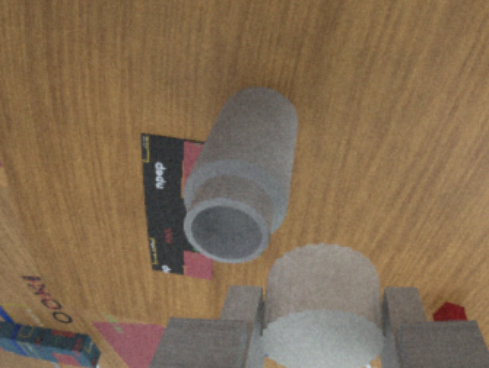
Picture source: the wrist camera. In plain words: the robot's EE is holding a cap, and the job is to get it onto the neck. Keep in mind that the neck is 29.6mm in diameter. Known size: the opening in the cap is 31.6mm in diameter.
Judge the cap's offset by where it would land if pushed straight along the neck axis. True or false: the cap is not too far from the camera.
False

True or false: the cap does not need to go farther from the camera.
True

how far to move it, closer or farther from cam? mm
closer, 7.6 mm

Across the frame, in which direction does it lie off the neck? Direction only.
right
